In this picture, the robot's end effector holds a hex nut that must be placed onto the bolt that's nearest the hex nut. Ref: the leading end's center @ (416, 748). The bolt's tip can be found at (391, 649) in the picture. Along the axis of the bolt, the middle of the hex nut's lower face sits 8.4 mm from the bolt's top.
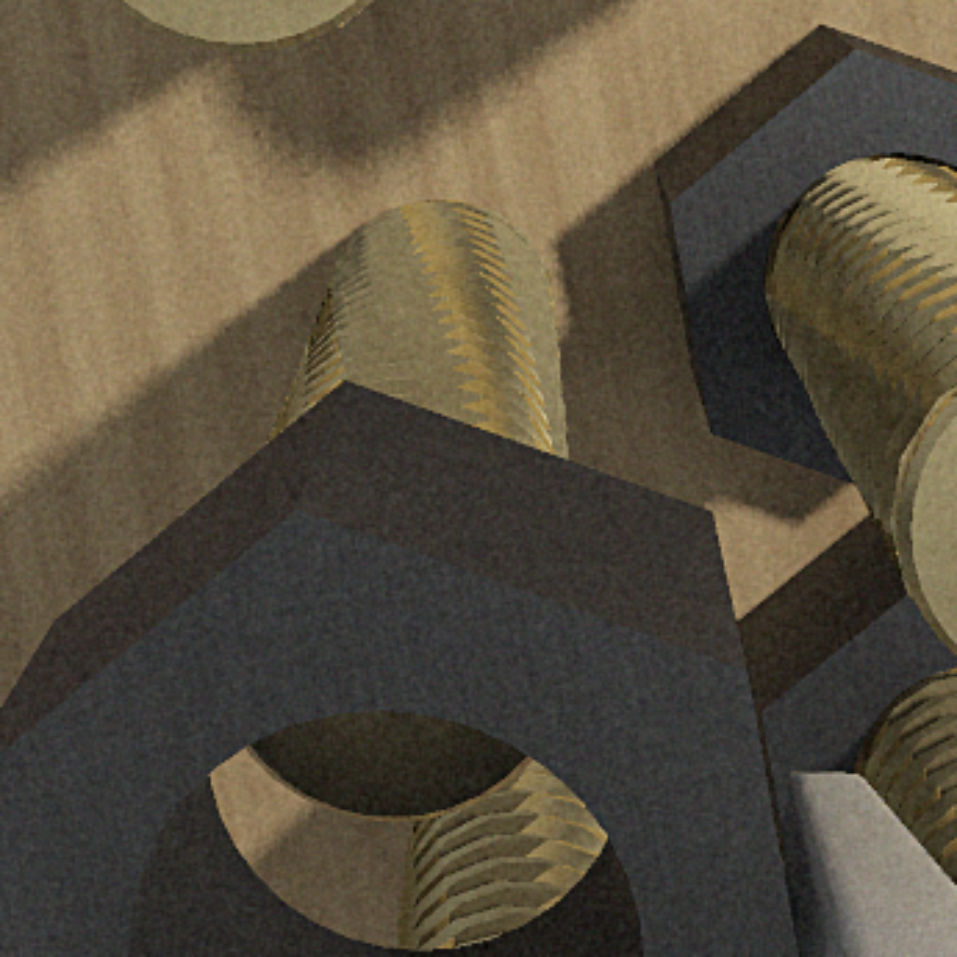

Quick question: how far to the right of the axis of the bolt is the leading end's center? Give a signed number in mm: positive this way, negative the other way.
+2

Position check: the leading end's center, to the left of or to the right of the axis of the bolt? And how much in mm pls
2 mm right

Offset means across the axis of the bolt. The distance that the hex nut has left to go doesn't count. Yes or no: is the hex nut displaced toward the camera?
No

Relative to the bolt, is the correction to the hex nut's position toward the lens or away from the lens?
Toward the lens

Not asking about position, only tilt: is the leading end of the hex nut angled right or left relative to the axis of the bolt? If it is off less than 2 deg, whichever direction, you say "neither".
neither

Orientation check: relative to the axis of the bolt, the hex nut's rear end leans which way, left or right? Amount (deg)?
1 deg left
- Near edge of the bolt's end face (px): (412, 480)
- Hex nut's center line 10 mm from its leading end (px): (402, 841)
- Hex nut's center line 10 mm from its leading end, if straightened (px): (407, 841)
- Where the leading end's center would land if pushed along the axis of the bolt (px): (423, 681)
